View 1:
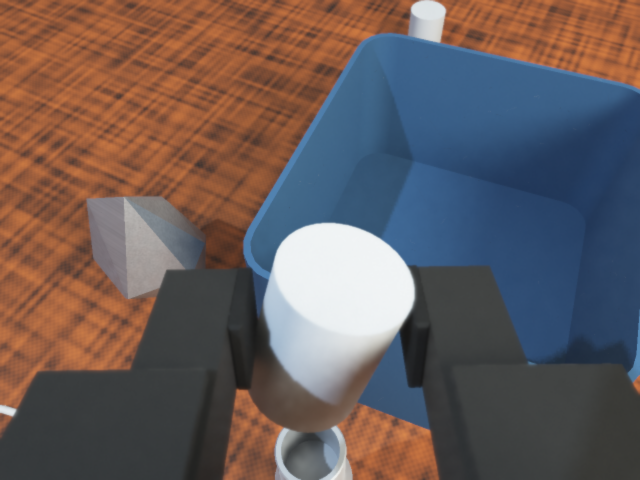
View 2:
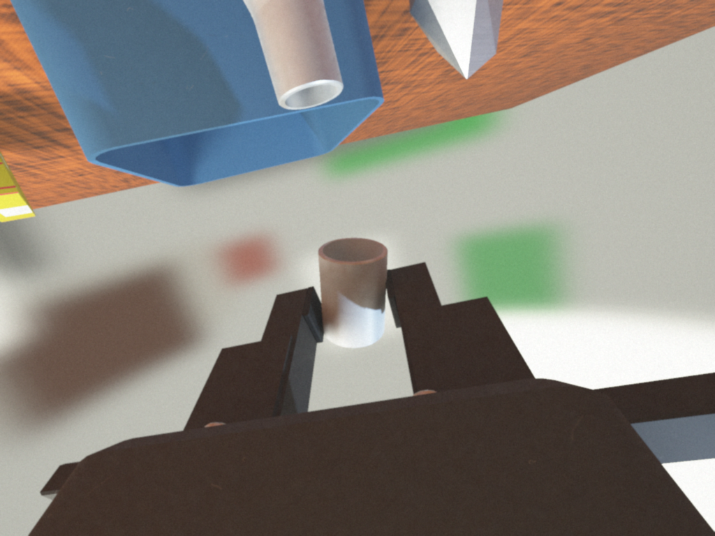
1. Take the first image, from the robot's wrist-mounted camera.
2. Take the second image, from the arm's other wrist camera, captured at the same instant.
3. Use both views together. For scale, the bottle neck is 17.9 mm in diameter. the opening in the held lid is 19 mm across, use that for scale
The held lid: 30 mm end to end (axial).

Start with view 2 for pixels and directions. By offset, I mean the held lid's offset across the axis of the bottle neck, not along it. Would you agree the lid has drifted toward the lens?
No

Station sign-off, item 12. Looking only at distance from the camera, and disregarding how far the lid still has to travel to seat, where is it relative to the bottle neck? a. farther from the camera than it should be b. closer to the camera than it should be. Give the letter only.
a

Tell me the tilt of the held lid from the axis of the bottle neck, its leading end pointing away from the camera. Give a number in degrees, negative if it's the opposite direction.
-11

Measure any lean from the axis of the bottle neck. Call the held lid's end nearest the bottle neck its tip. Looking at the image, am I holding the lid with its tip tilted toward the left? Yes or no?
No

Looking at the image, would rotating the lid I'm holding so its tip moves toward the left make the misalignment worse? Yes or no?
No
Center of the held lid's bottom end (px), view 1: (302, 377)
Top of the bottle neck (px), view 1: (310, 449)
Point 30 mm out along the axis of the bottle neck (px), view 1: (305, 408)
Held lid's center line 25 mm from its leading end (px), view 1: (337, 294)
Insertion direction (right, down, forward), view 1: [0.01, 0.60, 0.80]
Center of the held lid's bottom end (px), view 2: (352, 249)
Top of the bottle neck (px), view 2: (311, 97)
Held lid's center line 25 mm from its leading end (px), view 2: (353, 315)
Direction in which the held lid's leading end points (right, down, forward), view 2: [-0.01, -0.90, -0.43]
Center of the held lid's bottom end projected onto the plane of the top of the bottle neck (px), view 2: (312, 98)
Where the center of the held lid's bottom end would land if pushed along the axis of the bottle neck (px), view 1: (310, 444)
